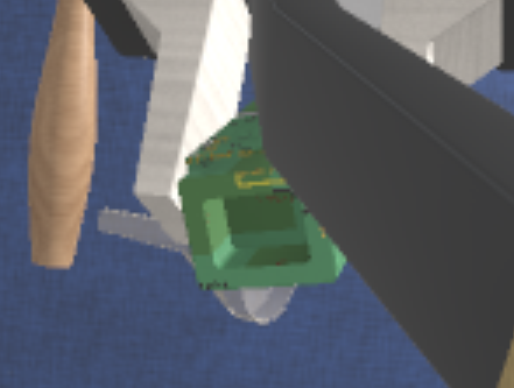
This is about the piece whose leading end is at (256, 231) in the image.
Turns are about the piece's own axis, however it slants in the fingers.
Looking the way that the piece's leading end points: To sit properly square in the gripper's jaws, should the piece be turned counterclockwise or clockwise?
Counterclockwise

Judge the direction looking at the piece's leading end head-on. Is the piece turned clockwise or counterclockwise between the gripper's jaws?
Counterclockwise

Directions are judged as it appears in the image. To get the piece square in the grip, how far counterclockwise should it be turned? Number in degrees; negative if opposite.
-10

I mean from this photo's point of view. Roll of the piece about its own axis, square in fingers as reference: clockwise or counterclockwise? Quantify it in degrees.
10 degrees counterclockwise
